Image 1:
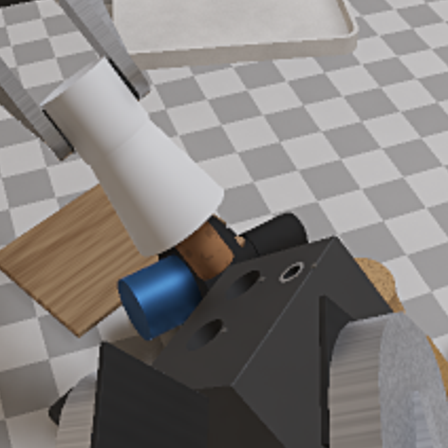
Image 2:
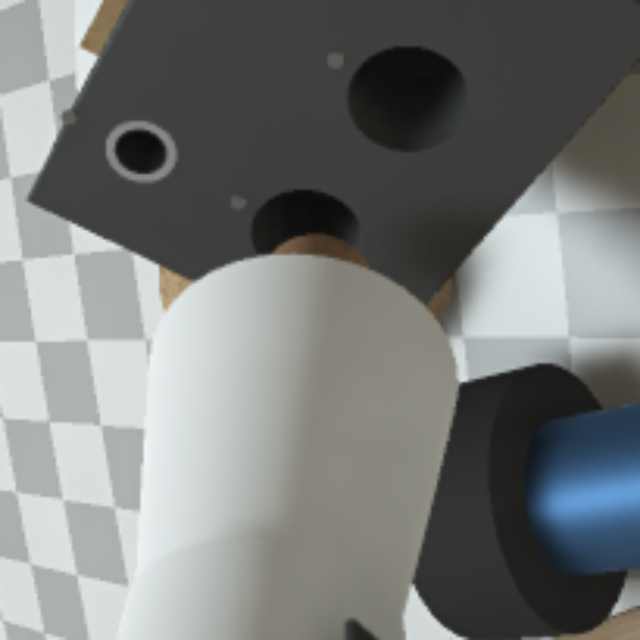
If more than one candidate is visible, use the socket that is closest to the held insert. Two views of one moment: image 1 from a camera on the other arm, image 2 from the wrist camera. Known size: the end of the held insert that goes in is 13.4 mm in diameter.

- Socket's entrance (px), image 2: [306, 236]
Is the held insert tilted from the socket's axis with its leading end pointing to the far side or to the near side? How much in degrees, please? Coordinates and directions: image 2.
Far side, 2 degrees
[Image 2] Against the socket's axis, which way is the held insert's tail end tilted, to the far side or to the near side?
Near side
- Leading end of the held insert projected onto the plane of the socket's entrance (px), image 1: [236, 289]
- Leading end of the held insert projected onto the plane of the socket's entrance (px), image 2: [323, 229]
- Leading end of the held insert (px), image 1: [217, 266]
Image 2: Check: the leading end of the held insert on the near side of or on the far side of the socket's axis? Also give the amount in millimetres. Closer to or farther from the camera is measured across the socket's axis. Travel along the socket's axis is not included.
Near side, 1.4 mm
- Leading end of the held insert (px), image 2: [318, 277]
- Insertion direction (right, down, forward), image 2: [0.10, -0.70, 0.71]
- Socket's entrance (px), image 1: [242, 284]
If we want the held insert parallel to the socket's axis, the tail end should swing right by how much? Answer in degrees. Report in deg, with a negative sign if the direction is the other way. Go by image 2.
+1
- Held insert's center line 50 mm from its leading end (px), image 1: [124, 148]
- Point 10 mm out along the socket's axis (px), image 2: [300, 282]
